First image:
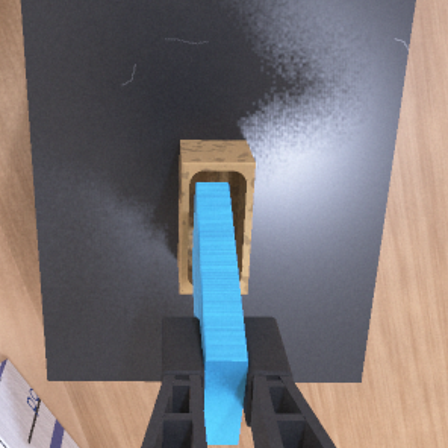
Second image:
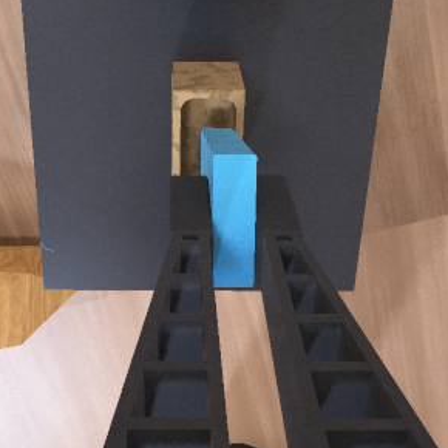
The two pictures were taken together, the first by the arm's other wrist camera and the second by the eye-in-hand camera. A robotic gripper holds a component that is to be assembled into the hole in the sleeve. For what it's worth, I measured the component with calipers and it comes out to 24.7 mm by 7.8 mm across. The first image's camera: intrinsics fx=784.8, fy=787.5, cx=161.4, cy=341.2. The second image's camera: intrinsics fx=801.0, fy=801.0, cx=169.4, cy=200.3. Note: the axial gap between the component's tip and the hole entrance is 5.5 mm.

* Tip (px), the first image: (209, 225)
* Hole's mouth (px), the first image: (216, 231)
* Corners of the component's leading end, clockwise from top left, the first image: (195, 182), (229, 182), (222, 265), (191, 265)
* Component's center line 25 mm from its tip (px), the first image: (214, 294)
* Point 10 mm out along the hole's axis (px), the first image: (218, 245)
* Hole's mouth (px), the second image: (207, 155)
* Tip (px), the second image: (216, 176)
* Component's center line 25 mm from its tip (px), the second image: (222, 192)
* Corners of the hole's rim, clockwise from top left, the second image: (180, 98), (237, 98), (232, 208), (179, 208)
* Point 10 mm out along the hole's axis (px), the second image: (209, 172)
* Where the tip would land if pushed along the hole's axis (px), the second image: (214, 167)
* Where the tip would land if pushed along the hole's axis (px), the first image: (208, 218)
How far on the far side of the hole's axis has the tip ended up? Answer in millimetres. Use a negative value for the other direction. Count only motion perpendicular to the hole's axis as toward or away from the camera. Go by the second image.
3.7
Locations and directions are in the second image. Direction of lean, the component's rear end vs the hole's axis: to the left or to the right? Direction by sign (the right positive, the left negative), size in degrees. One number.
2.1
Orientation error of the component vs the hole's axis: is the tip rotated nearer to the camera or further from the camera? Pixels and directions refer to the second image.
Further
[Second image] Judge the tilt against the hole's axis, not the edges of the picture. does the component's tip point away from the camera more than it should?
yes
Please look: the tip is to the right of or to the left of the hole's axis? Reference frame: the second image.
Right
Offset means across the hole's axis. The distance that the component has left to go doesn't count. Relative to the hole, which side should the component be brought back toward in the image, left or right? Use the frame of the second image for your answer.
Left
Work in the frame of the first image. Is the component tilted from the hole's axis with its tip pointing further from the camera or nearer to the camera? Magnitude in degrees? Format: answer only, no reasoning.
17.2 degrees nearer
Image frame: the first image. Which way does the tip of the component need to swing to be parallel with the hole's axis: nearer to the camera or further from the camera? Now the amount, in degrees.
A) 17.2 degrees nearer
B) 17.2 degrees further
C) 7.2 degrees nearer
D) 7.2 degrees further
B
